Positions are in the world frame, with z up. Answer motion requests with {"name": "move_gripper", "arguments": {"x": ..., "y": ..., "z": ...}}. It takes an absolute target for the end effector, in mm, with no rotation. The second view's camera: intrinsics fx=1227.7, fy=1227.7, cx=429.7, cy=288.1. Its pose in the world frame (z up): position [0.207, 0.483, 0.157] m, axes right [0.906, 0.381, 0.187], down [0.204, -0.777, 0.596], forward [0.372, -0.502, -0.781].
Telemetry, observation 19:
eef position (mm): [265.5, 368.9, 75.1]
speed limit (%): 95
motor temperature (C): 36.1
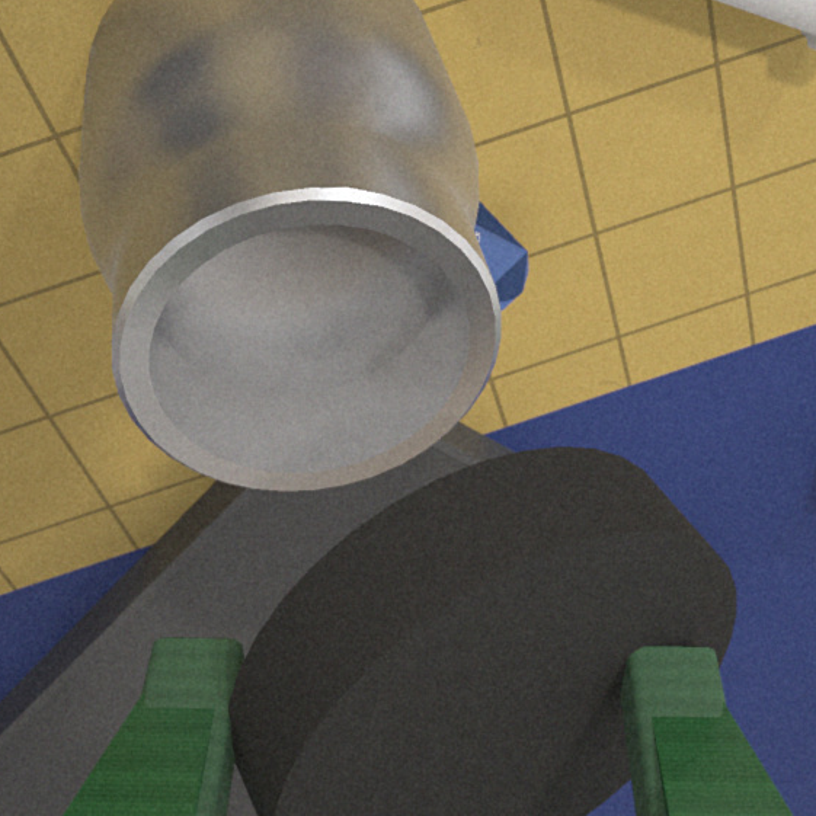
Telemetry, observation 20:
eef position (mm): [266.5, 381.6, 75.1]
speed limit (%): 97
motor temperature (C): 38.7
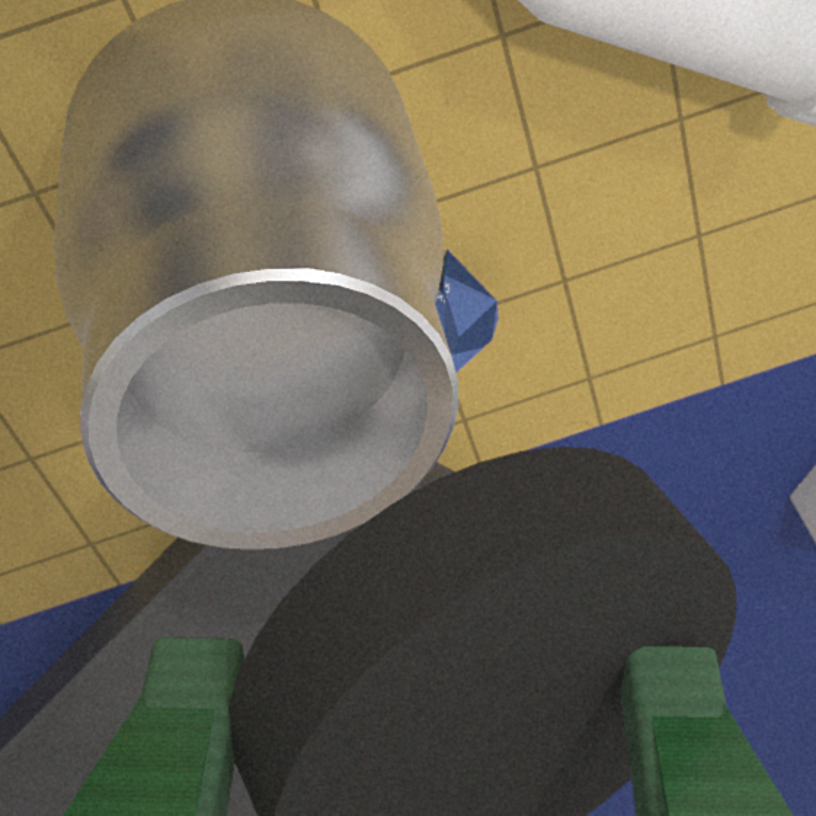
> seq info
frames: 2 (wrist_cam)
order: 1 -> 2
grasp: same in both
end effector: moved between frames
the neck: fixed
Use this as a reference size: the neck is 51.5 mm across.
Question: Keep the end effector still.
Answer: {"name": "move_gripper", "arguments": {"x": 266.5, "y": 381.6, "z": 75.1}}

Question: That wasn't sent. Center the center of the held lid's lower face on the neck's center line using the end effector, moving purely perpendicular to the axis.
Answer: {"name": "move_gripper", "arguments": {"x": 249.7, "y": 375.3, "z": 75.1}}

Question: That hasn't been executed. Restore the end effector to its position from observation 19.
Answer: {"name": "move_gripper", "arguments": {"x": 265.5, "y": 368.9, "z": 75.1}}
